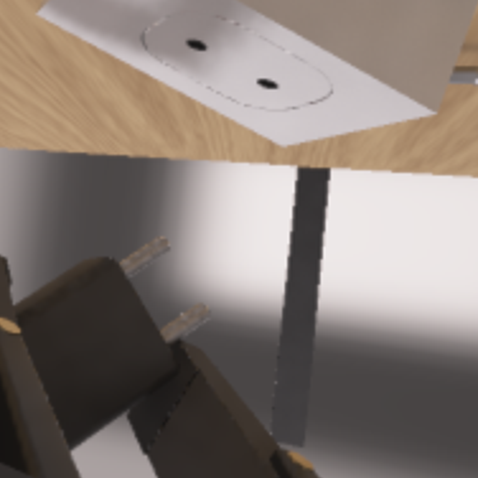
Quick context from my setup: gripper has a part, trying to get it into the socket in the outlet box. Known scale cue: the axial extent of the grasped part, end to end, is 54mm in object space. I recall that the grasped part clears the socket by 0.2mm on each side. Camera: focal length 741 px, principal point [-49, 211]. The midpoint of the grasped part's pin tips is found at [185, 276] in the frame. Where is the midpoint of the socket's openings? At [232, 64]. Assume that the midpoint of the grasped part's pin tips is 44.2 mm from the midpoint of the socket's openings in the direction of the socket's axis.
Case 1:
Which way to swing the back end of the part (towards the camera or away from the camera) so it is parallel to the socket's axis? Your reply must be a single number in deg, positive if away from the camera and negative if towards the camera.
19
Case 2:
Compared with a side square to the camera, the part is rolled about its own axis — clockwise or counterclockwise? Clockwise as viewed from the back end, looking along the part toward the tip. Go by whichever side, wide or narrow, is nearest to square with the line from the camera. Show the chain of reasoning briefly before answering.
Across its tip, its midline runs from [161, 235] to [209, 317]
Square to the camera, that would run from [156, 238] to [215, 316]
So it's rolled about 15° clockwise
Final answer: Clockwise
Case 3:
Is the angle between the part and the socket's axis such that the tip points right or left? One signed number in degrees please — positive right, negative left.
29
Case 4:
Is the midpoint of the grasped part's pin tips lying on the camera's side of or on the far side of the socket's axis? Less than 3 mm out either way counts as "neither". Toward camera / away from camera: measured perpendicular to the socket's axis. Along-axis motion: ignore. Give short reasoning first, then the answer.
Tip at [185, 276], socket at [232, 64]
Gap along the axis ≈ 44.2 mm
Pushed straight in, it lands at [250, 116]
Its miss has a component of 43.5 px away from the camera
Scale that way ≈ 1.74 px/mm
Offset = 43.5 / 1.74 = 25.0 mm
Final answer: Far side
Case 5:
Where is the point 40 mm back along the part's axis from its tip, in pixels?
[53, 366]
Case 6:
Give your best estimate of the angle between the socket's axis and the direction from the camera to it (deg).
65°
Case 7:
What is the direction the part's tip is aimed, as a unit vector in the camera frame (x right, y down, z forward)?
[0.84, -0.50, 0.23]
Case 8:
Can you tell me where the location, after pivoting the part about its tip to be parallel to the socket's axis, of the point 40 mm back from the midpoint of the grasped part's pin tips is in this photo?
[122, 430]
